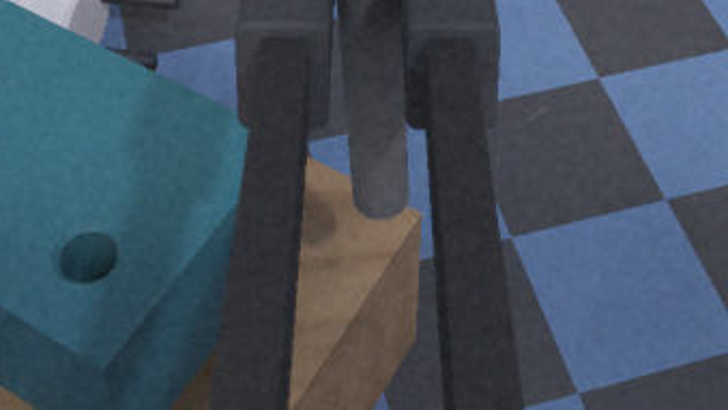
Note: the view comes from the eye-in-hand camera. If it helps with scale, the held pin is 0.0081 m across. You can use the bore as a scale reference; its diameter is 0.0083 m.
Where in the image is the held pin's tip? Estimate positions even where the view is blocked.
(381, 198)
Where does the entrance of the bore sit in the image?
(88, 252)
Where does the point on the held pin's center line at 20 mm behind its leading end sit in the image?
(375, 107)
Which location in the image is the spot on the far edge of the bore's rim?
(88, 227)
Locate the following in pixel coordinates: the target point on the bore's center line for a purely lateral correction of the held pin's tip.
(85, 240)
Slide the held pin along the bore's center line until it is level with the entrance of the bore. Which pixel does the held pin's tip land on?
(380, 211)
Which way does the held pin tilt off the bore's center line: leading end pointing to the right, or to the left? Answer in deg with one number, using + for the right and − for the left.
3
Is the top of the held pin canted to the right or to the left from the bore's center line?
Left
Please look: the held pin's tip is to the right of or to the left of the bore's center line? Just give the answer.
Right
